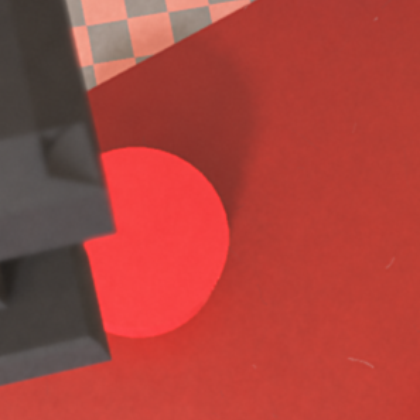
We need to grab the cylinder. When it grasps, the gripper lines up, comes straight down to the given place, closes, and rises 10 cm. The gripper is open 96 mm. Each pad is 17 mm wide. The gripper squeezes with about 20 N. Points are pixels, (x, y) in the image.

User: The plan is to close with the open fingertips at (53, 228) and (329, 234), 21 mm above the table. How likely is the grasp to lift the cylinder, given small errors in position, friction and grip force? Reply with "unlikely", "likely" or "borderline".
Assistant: borderline
